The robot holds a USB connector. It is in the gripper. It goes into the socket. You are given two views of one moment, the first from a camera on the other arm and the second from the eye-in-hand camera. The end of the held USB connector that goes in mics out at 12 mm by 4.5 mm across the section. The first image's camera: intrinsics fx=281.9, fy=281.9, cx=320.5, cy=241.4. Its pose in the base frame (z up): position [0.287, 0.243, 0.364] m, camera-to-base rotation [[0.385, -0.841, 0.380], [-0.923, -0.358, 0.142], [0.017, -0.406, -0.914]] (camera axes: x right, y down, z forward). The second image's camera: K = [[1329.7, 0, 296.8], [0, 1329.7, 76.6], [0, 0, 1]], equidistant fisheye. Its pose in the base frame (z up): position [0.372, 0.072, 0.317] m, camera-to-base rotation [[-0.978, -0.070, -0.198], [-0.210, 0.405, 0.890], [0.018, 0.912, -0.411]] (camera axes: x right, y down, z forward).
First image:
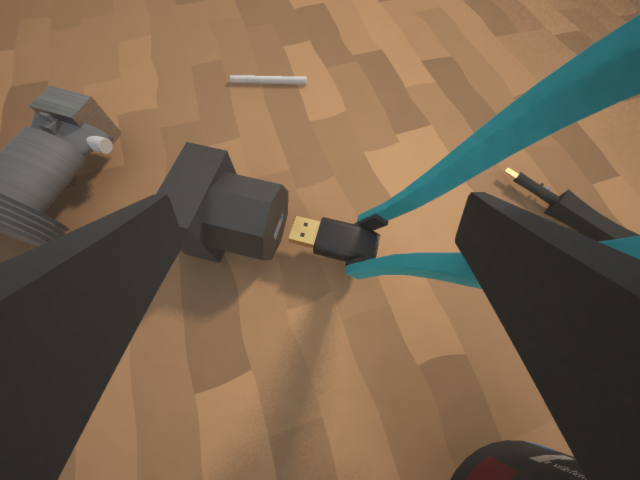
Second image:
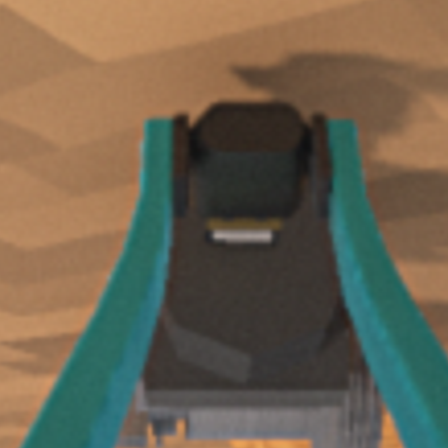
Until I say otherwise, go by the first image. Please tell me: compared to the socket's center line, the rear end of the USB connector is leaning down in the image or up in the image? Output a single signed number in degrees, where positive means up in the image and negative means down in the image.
0
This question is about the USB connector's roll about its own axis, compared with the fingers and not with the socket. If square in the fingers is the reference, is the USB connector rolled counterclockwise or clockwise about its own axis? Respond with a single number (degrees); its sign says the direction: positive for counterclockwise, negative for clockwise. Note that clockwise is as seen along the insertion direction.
0
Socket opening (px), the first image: [278, 225]
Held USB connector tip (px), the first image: [292, 228]
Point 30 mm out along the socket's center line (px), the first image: [342, 241]
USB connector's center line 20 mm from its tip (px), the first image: [334, 239]
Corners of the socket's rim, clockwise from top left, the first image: [282, 211], [283, 216], [275, 240], [273, 235]
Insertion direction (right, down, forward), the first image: [-0.97, -0.23, 0.09]
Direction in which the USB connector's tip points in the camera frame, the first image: [-0.97, -0.24, 0.08]
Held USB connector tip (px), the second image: [243, 217]
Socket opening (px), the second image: [242, 229]
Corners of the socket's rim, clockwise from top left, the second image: [205, 214], [279, 215], [280, 243], [204, 243]
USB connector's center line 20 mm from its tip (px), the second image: [247, 174]
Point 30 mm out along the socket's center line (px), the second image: [248, 166]
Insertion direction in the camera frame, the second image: [-0.07, 0.41, 0.91]
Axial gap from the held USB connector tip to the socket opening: 0.0063 m
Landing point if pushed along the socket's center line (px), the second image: [242, 229]
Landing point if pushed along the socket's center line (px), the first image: [278, 225]
